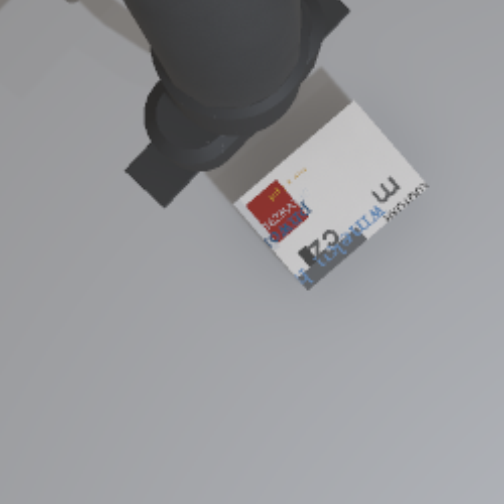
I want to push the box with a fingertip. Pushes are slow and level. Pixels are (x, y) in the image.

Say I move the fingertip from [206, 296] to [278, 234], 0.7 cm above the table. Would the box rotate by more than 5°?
No
